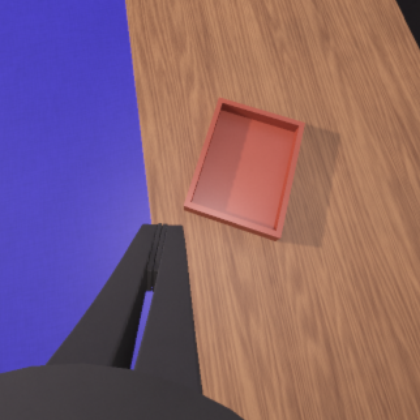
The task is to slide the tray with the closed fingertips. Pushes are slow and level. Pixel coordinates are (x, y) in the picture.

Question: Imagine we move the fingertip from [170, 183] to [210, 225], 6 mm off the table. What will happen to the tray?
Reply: It slides, and turns counterclockwise by about 25° (seen from above).
